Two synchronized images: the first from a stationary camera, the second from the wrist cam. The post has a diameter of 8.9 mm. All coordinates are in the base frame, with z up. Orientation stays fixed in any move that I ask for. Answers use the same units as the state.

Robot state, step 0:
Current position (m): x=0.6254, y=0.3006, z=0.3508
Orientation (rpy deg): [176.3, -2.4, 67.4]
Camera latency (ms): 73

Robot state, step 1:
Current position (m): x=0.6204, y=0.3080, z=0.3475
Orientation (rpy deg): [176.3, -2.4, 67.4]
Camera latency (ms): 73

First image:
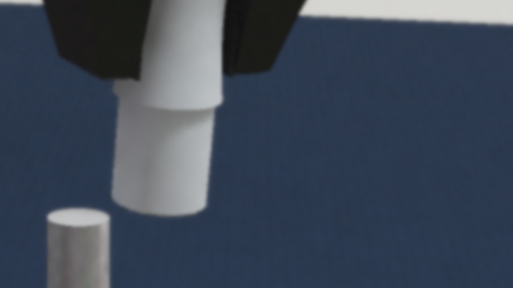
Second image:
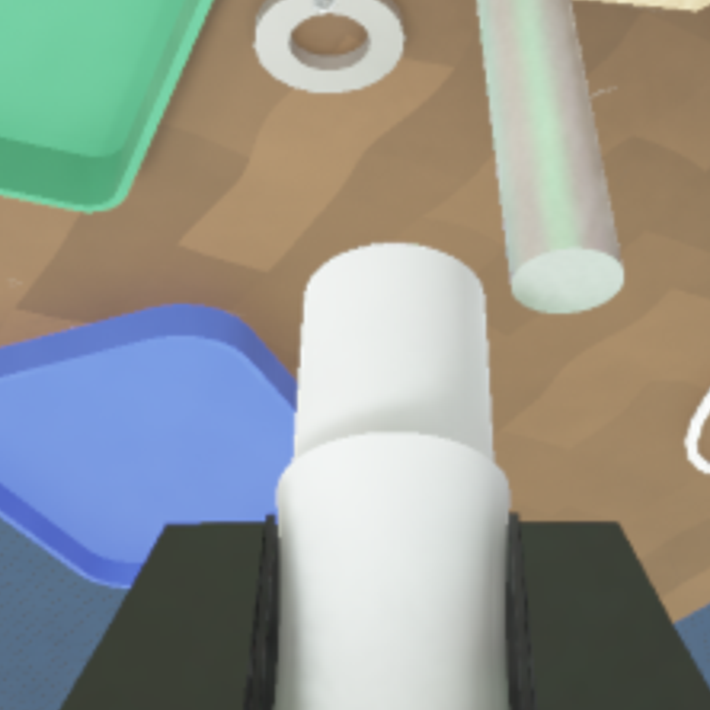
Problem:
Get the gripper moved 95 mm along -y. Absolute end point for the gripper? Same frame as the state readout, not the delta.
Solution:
x=0.6204, y=0.2130, z=0.3475

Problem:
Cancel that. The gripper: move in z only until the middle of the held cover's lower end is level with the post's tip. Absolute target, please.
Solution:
x=0.6204, y=0.3080, z=0.3468
